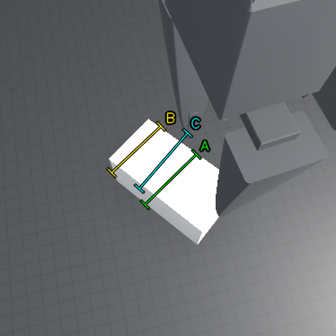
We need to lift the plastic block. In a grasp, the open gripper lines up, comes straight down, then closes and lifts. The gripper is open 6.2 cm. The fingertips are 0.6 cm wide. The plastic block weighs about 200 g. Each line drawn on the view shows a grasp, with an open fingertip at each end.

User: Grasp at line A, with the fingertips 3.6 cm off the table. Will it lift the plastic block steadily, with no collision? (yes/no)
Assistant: yes
